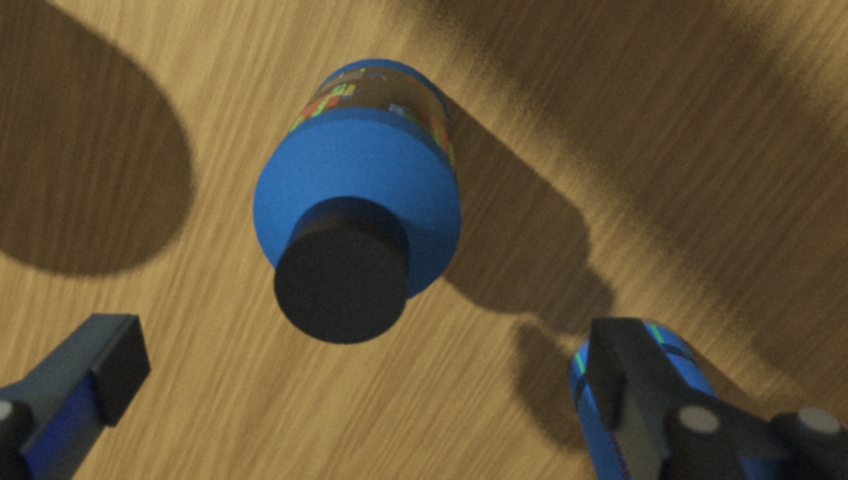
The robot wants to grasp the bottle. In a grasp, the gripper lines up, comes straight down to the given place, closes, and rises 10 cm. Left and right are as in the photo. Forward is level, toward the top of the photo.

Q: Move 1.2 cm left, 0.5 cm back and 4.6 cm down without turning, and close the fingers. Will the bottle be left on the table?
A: No.

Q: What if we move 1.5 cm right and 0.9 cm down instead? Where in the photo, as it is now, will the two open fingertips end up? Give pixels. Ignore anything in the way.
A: (248, 314) and (660, 317)

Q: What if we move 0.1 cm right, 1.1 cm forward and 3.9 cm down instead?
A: (212, 195) and (557, 198)

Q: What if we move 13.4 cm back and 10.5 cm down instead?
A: (309, 460) and (493, 462)

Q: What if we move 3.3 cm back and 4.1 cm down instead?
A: (235, 356) and (536, 358)
